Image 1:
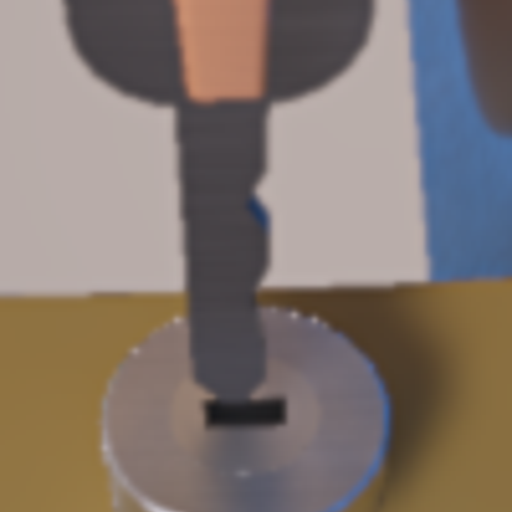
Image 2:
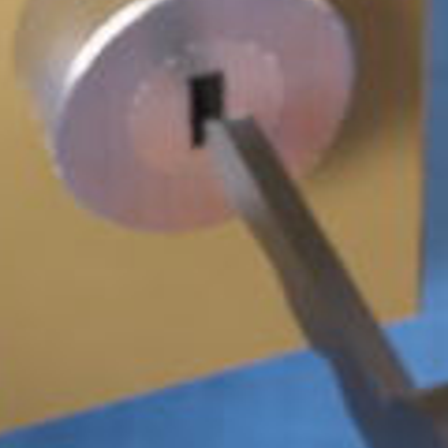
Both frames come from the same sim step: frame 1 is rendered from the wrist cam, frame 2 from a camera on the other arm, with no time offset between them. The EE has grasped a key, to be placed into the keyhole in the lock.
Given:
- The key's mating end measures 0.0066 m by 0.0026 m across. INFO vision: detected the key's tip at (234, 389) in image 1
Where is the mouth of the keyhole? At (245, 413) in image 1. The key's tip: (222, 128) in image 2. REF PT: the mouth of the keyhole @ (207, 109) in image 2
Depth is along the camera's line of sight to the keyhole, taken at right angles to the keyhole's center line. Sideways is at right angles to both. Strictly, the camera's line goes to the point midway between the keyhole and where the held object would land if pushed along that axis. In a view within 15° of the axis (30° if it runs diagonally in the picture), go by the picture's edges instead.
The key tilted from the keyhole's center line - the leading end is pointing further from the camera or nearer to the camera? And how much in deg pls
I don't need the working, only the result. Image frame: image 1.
0°
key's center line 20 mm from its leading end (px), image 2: (326, 307)
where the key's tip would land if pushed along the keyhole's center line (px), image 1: (235, 413)
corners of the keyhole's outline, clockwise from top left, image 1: (203, 400), (285, 397), (287, 426), (203, 429)
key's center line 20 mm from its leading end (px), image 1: (227, 225)
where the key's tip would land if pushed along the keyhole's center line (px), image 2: (206, 100)
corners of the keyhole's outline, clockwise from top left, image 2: (187, 77), (224, 68), (226, 140), (190, 149)
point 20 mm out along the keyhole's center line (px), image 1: (239, 256)

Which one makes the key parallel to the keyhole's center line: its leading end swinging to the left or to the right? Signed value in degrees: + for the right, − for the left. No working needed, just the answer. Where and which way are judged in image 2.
0
